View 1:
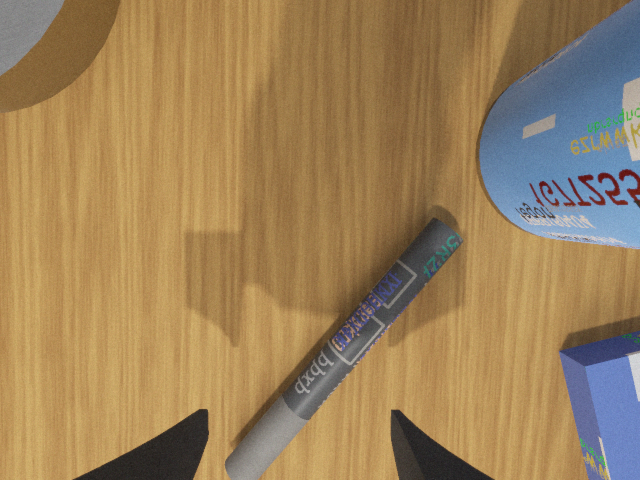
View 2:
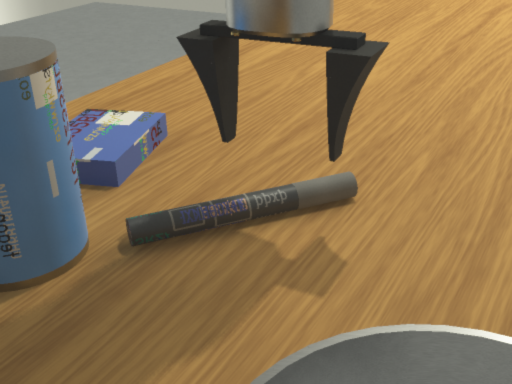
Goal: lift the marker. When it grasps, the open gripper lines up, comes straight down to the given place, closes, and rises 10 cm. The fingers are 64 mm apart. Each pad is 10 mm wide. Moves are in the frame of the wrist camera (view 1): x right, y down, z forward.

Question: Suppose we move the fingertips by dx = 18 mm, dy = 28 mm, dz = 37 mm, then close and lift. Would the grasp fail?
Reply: Yes.

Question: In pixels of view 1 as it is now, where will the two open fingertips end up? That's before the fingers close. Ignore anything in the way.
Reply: (272, 447) and (417, 448)

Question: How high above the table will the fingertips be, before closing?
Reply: 7 mm

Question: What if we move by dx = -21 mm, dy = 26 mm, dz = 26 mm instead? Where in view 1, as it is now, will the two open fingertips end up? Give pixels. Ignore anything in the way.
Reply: (175, 457) and (329, 458)

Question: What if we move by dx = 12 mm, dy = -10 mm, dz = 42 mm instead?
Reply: (260, 360) and (401, 360)

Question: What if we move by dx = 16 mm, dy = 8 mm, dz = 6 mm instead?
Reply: (257, 435) and (432, 436)

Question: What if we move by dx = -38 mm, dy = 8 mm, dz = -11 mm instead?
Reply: (81, 463) and (277, 464)
